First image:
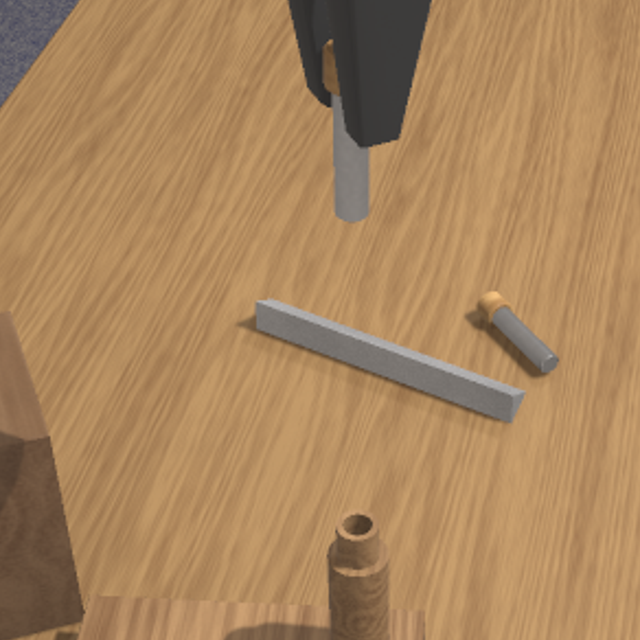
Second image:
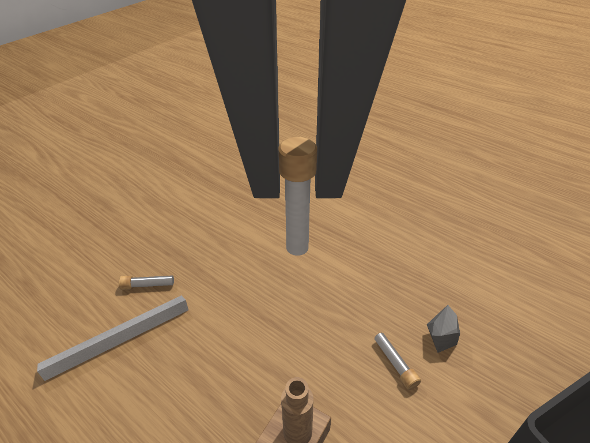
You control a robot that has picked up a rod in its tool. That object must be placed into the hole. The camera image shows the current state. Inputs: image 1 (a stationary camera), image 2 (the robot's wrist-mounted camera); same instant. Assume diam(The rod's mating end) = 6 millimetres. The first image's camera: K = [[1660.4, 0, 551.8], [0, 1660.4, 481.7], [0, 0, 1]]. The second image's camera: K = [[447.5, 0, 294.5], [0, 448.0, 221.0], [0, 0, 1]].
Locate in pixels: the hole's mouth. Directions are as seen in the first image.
(357, 524)
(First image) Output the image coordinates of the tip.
(351, 213)
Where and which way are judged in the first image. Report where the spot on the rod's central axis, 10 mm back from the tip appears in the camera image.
(351, 164)
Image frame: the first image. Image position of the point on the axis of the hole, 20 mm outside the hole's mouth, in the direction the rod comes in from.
(355, 453)
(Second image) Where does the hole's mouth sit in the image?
(296, 388)
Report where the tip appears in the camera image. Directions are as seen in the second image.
(297, 248)
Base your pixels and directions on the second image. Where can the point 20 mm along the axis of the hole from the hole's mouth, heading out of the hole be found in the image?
(296, 360)
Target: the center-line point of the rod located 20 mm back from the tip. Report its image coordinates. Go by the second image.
(297, 189)
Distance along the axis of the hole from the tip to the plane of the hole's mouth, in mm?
77.6 mm
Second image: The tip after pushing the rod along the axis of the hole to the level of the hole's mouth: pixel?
(299, 388)
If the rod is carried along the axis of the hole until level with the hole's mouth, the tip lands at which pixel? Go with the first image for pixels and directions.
(359, 527)
